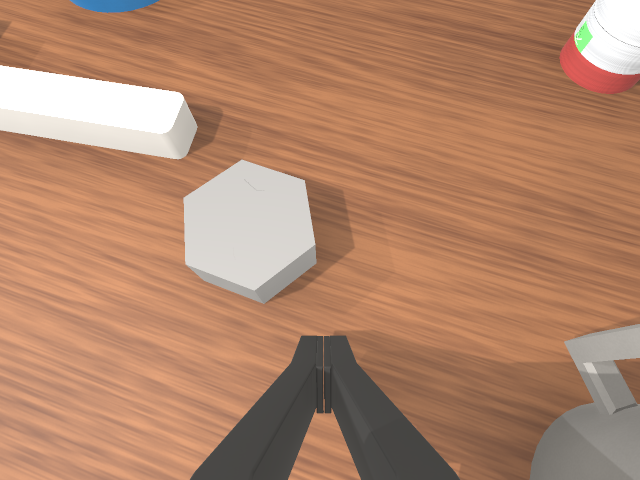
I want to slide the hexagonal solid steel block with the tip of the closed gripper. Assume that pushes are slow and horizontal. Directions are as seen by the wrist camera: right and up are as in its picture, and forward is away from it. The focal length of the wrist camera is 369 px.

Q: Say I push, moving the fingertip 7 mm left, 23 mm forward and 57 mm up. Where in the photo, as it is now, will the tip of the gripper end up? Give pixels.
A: [308, 221]

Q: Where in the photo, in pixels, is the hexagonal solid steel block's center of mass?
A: [252, 231]

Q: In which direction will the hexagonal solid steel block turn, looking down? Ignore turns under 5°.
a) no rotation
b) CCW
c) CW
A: b

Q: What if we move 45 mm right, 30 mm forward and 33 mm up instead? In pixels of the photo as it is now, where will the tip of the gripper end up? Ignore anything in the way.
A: [412, 270]

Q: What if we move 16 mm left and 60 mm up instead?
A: [285, 212]

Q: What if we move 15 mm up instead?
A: [323, 319]
